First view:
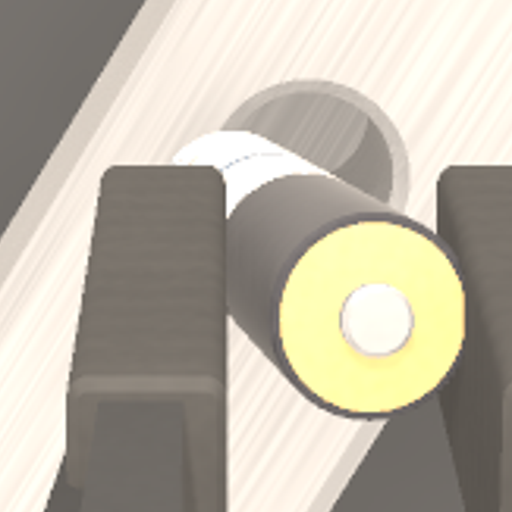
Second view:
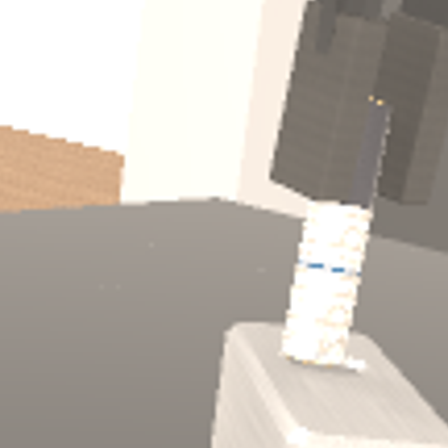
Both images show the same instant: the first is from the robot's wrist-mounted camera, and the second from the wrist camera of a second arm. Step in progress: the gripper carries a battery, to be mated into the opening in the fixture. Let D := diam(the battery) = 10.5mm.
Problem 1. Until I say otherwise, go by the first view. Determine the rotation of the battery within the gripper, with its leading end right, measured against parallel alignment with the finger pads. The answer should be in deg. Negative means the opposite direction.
-9
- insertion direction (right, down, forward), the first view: [0.00, -0.10, 1.00]
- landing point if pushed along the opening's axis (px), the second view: (310, 367)
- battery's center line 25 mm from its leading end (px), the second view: (339, 213)
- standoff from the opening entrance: 0.10 cm
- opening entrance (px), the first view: (308, 178)

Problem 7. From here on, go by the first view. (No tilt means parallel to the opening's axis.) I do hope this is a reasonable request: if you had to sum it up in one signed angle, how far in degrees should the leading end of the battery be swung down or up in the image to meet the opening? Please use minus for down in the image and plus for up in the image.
+6°

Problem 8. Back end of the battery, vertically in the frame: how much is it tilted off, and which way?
6°, up
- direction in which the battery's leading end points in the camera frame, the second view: [-0.19, 0.98, 0.06]

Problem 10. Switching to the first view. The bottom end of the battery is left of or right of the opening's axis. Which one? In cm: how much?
left, 0.55 cm

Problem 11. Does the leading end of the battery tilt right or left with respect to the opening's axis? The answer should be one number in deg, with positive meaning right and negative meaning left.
-9
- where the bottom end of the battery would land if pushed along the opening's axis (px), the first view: (229, 201)
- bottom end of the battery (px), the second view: (311, 361)
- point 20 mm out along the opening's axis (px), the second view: (345, 247)
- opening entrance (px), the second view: (328, 363)

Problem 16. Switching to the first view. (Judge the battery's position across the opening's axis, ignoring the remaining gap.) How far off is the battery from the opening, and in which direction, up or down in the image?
1.6 mm down

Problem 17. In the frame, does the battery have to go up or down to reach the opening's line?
It has to go up in the frame.
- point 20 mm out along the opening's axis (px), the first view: (322, 251)
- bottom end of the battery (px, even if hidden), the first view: (229, 204)
